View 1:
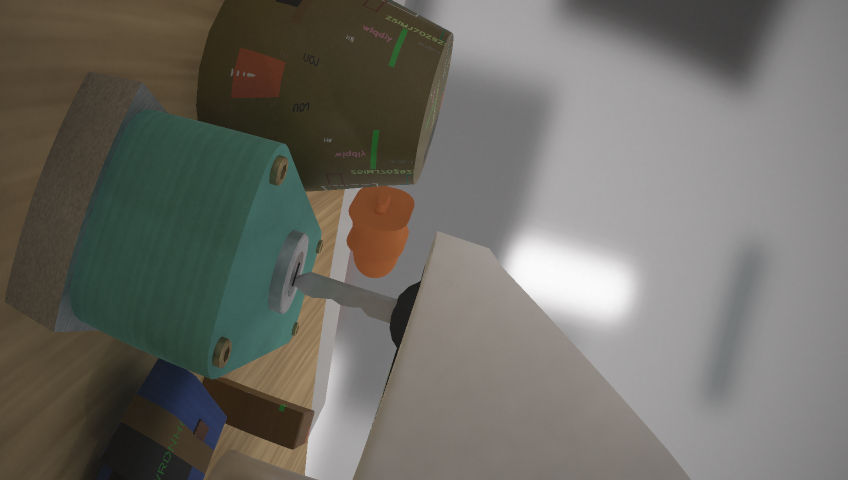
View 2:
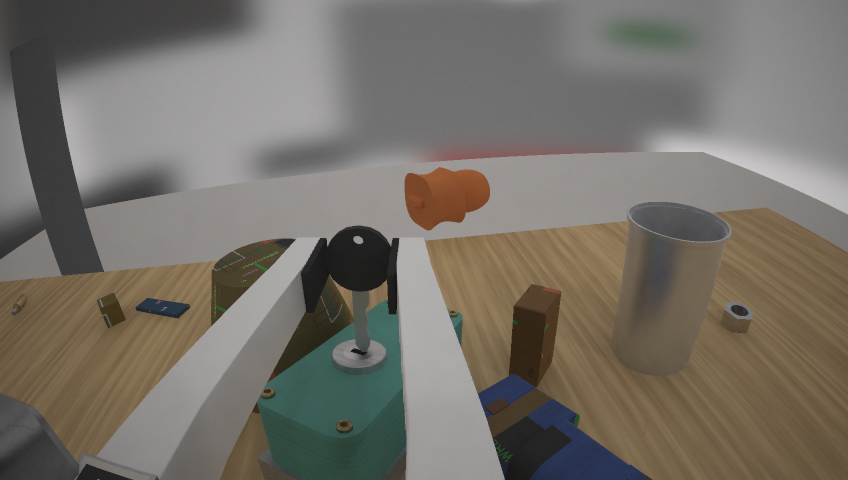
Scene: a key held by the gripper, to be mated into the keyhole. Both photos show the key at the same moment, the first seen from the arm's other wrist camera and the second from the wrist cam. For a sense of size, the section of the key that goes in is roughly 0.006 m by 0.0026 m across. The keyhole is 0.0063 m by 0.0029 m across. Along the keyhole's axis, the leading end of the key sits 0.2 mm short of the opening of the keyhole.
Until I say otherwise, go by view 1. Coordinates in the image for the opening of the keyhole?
(295, 274)
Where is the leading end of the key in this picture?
(296, 280)
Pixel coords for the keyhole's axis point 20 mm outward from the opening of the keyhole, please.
(371, 296)
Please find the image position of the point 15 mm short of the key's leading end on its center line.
(351, 298)
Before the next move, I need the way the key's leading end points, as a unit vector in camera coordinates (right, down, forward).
[-0.95, -0.30, -0.06]
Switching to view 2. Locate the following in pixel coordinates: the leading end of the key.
(364, 349)
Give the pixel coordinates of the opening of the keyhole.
(358, 351)
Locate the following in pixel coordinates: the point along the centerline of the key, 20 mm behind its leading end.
(361, 304)
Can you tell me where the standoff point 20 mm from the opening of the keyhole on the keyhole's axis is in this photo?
(355, 305)
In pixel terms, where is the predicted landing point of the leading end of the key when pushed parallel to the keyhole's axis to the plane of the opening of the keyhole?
(364, 350)
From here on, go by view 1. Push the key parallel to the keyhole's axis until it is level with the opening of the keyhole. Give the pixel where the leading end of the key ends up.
(295, 279)
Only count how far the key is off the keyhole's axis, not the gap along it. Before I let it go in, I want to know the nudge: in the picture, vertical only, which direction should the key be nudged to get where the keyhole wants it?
Up
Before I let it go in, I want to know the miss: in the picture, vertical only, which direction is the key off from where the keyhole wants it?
Down
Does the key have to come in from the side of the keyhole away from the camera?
Yes
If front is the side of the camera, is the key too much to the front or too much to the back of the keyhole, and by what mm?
Too much to the back, 1.9 mm.
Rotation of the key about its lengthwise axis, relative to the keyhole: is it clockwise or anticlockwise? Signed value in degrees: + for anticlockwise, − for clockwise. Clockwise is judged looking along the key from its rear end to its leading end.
25.7
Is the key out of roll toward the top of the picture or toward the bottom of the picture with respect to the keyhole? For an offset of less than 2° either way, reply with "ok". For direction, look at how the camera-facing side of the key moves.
down
